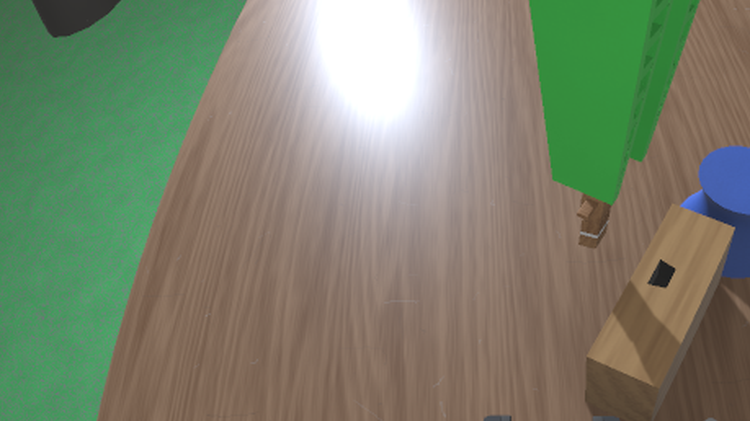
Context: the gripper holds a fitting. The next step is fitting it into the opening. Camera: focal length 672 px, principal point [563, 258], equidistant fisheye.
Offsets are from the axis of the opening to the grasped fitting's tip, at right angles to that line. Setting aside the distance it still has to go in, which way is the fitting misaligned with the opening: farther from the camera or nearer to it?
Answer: Farther

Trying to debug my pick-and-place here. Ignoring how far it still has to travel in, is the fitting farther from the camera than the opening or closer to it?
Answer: Farther

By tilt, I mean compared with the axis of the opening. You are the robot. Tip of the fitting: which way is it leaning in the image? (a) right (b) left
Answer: b

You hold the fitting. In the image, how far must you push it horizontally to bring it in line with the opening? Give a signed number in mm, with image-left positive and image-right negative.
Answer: -21.4 mm

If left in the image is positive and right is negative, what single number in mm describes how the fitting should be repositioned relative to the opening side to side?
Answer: -21.4 mm
